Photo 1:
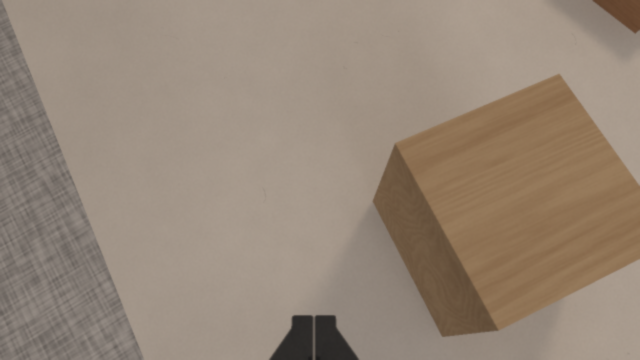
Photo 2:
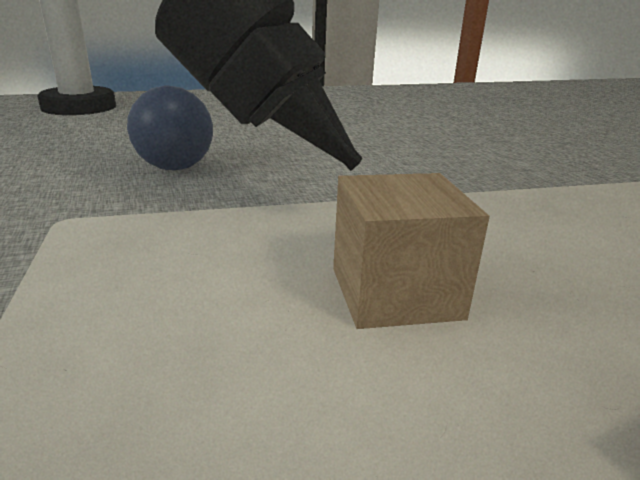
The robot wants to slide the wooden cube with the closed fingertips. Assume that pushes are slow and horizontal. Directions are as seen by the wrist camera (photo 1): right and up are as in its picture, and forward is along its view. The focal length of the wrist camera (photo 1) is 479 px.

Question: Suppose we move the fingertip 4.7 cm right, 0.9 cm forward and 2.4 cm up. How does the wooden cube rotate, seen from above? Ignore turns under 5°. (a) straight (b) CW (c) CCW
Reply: a

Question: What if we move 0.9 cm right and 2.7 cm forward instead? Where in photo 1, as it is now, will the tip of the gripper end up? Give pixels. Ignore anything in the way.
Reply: (341, 300)

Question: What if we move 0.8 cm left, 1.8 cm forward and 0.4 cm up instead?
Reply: (288, 295)

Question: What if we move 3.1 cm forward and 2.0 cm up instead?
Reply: (315, 238)
